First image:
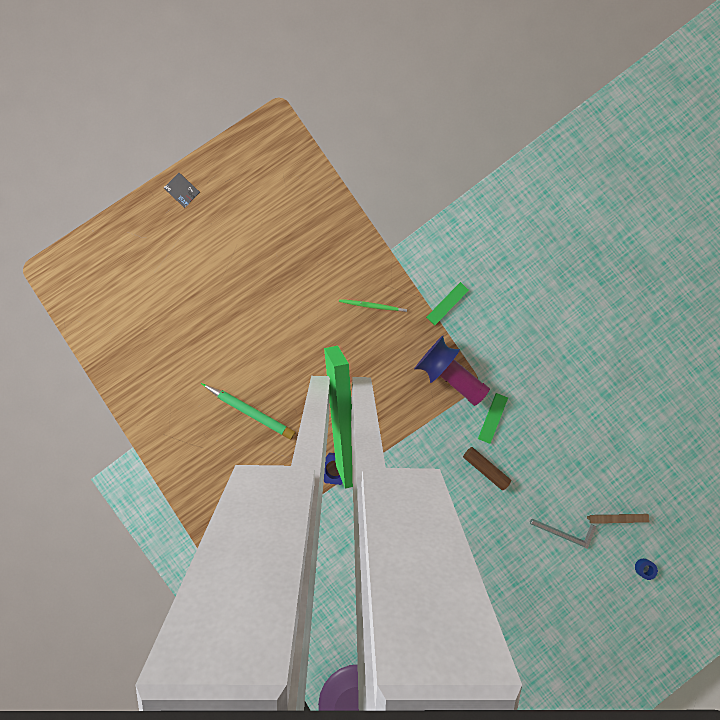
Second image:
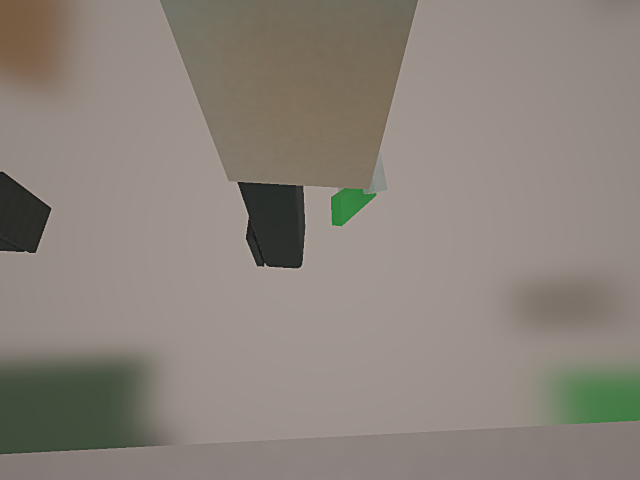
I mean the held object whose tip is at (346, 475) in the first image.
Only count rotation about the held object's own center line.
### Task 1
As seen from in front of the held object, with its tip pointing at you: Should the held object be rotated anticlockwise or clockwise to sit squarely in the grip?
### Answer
anticlockwise
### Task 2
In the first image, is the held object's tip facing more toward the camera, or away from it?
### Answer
away
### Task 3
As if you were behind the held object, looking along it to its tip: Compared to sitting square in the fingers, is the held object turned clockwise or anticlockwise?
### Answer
anticlockwise
